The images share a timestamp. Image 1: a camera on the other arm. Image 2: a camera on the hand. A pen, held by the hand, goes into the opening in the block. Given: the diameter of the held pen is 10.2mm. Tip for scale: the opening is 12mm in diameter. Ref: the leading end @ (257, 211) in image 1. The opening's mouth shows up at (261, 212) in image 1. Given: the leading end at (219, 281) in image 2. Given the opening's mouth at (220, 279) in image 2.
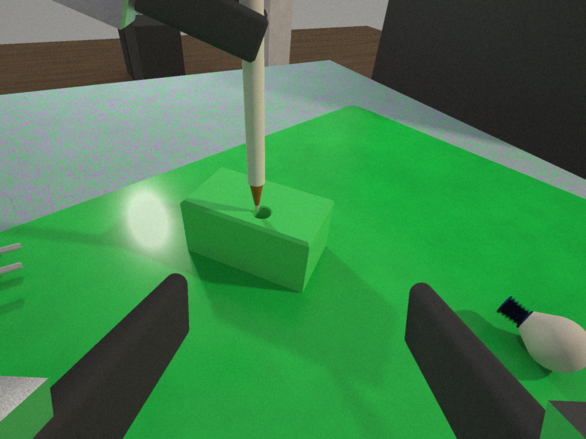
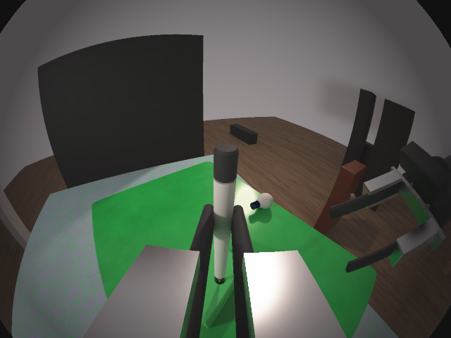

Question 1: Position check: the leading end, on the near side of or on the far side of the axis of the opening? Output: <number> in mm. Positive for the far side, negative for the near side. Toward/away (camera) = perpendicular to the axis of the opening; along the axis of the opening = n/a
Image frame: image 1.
0
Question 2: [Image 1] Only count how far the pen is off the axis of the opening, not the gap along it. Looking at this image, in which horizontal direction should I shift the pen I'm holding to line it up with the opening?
To the right.
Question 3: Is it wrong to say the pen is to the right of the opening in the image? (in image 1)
Yes
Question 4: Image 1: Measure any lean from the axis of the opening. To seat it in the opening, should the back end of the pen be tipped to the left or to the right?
right
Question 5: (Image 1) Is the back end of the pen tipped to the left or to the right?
left
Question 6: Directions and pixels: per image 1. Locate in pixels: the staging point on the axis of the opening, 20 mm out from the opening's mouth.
(262, 186)
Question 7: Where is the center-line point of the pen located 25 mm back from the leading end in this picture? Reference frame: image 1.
(256, 178)
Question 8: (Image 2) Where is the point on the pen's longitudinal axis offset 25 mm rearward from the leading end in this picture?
(220, 273)
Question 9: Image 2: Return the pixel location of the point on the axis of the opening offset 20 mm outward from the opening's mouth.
(220, 271)
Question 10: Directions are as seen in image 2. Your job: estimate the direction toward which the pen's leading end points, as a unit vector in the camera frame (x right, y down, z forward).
[-0.03, 0.83, 0.56]
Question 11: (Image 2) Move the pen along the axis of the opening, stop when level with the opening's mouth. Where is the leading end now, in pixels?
(219, 281)
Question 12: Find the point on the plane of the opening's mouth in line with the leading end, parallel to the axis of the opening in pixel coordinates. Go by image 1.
(257, 211)
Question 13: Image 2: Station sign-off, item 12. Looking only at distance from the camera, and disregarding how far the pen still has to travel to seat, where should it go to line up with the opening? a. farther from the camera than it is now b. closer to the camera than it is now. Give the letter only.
a
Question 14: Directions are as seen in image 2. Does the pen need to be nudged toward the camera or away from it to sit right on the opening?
Away from it
